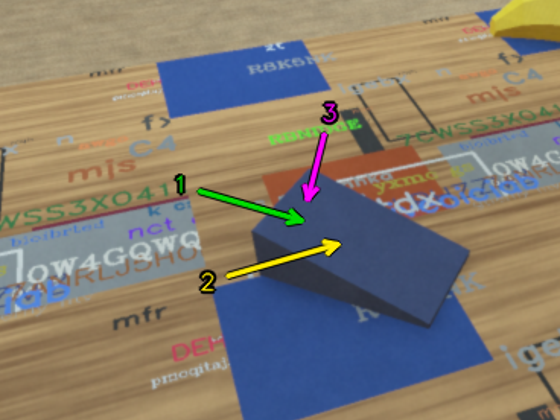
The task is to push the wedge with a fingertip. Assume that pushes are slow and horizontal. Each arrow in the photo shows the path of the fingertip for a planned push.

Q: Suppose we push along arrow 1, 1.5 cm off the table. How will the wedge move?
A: It slides along with almost no turn.
